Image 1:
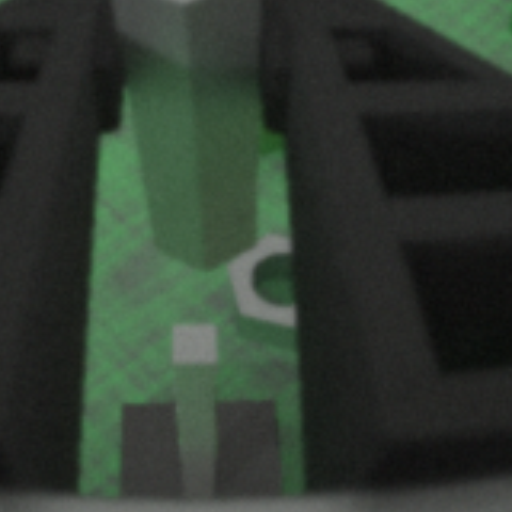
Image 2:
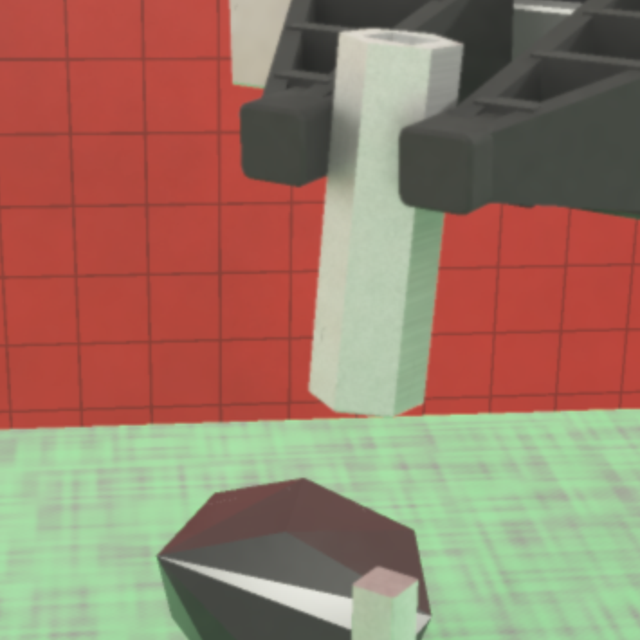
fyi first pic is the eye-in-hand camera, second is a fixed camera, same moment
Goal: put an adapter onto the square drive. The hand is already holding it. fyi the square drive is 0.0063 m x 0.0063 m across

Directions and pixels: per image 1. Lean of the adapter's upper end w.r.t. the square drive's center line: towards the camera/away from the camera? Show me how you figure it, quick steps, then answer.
If it were straight, the adapter would be seen about 35° from end-on
It's seen about 32° from end-on
Its upper end leans 35 - 32 = 3° towards the camera, so its leading end points away from the camera
Answer: towards
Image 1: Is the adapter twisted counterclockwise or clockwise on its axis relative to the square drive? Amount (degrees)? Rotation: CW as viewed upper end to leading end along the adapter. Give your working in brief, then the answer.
Across its leading end, its midline runs from (155, 226) to (255, 223)
Matched to the square drive, that would run from (155, 227) to (255, 222)
So it's rolled about 1° clockwise
Answer: clockwise, 1°
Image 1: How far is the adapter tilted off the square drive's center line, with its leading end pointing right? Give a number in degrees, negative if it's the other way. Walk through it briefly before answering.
Leading end at (205, 225)
30 mm back along its center line: (192, 56)
If it were straight, that would be at (203, 41)
The difference has a component of 11.3 px left
At about 10.56 px/mm, that's 11.3 / 10.56 = 1.1 mm
Its upper end leans asin(1.1 / 30) = 2° that way, so its leading end points right
Answer: +2
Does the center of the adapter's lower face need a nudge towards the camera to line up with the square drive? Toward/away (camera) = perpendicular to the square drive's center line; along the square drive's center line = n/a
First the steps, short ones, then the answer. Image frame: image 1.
Image 1: leading end at (205, 225), square drive at (194, 343)
Image 2: leading end at (365, 398), square drive at (385, 582)
Let g be the gap along the axis, d the offset away from image 1's camera, and s the offset to the right in image 1
s ≈ 1.8 mm
In image 1 it looks 14.5 mm out along the axis: 0.46 g + 0.89 d - 0.01 s = 14.5
In image 2 it looks 22.1 mm out along the axis: 0.88 g - 0.4 d + 0.24 s = 22.1
Solving: g = 25.9 mm, d = 2.9 mm
Answer: yes
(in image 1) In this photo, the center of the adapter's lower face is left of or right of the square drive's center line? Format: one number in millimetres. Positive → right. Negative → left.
+1.8
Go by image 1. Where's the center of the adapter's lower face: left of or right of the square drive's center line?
right
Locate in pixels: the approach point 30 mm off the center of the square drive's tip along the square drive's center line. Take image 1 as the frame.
(190, 226)
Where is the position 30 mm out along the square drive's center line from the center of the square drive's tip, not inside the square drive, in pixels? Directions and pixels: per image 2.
(393, 362)
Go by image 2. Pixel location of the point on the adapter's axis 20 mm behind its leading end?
(381, 238)
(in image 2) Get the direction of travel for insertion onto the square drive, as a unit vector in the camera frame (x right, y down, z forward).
[-0.02, 0.92, 0.38]
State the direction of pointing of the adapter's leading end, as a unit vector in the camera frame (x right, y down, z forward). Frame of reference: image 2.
[-0.09, 0.93, 0.35]
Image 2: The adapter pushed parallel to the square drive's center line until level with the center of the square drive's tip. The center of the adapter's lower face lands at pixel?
(360, 587)
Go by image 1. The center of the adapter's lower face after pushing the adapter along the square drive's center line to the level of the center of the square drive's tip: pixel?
(206, 324)
